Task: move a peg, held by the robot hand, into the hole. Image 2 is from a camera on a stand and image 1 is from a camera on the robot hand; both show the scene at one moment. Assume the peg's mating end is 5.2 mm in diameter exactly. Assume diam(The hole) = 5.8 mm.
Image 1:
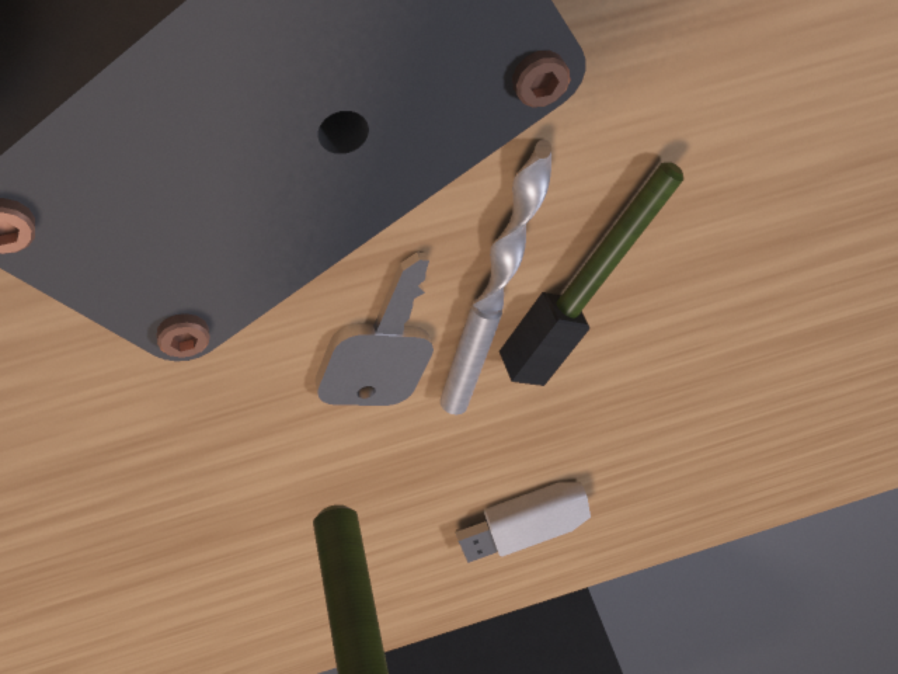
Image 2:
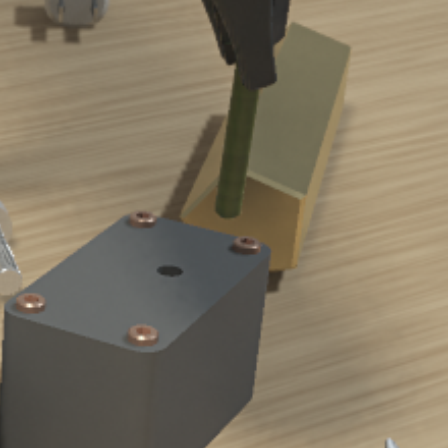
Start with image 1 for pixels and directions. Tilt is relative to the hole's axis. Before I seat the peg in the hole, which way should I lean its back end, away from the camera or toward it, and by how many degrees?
Toward the camera, by 6 degrees.
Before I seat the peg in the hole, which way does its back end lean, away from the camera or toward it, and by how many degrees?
Away from the camera, by 6 degrees.
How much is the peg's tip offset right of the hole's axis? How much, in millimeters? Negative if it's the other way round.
-12.4
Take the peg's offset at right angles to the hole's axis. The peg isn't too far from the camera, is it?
Yes, it is.
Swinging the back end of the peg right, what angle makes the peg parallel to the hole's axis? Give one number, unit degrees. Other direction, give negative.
3
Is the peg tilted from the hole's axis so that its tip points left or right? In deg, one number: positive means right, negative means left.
3
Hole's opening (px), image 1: (343, 132)
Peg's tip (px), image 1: (333, 511)
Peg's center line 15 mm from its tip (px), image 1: (356, 638)
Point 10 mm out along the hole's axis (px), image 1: (363, 189)
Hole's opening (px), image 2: (169, 270)
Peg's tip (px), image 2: (226, 214)
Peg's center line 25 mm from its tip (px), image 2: (244, 100)
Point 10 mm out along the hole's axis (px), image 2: (173, 229)
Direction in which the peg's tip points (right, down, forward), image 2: [-0.02, 0.82, 0.58]
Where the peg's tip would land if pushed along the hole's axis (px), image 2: (212, 338)
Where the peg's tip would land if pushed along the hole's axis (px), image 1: (293, 337)
